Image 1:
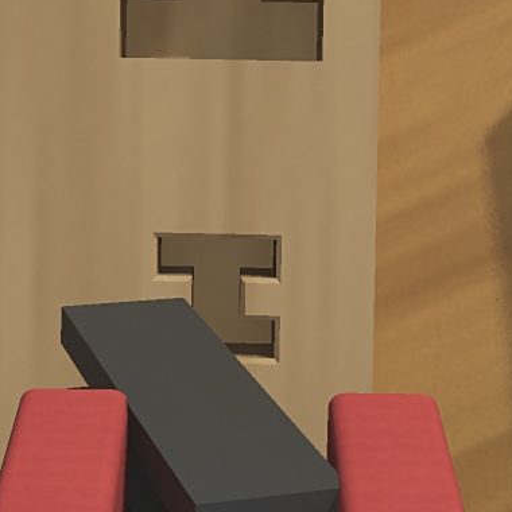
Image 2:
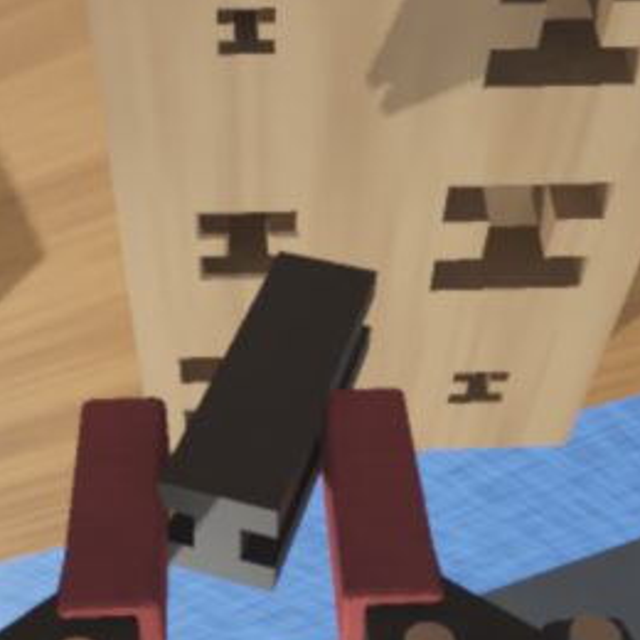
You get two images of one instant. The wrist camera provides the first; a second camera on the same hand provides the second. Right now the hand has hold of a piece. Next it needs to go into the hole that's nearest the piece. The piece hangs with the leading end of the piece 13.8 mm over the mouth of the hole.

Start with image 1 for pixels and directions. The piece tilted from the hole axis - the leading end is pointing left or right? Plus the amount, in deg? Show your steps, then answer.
Leading end at (121, 360)
30 mm back along its center line: (215, 494)
If it were straight, that would be at (98, 414)
The difference has a component of 116.2 px right
At about 11.62 px/mm, that's 116.2 / 11.62 = 10.0 mm
Its tail end leans asin(10.0 / 30) = 19° that way, so its leading end points left
=> 19 degrees left
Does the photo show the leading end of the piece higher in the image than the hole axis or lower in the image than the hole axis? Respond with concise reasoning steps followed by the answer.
Leading end at (121, 360), hole at (215, 298)
Gap along the axis ≈ 13.8 mm
Pushed straight in, it lands at (129, 341)
Its miss has a component of 43.7 px down in the image
Scale that way ≈ 8.92 px/mm
Offset = 43.7 / 8.92 = 4.9 mm
=> Lower
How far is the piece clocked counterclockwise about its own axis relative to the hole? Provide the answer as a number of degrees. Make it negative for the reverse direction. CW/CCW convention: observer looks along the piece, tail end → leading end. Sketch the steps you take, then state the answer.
Across its leading end, its midline runs from (59, 365) to (180, 355)
Matched to the hole, that would run from (59, 365) to (180, 356)
So it's rolled about 1° counterclockwise
=> +1
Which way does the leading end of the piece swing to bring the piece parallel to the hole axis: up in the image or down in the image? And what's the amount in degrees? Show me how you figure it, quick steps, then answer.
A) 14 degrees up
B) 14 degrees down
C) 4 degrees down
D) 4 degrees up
Leading end at (121, 360)
30 mm back along its center line: (215, 494)
If it were straight, that would be at (98, 414)
The difference has a component of 86.3 px down in the image
At about 11.6 px/mm, that's 86.3 / 11.6 = 7.4 mm
Its tail end leans asin(7.4 / 30) = 14° that way, so its leading end points up in the image
=> B
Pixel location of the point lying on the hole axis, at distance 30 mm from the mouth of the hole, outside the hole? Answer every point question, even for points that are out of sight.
(213, 335)
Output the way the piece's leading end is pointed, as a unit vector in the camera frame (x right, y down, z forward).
[-0.32, -0.25, 0.91]
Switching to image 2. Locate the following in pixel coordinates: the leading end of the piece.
(325, 300)
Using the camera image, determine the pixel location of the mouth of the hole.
(248, 246)
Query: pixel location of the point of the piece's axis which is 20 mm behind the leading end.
(280, 398)
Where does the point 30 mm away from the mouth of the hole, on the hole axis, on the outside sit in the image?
(256, 428)
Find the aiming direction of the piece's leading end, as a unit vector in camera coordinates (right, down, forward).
[0.29, -0.63, 0.72]
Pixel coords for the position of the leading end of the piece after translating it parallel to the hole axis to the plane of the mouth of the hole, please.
(318, 220)
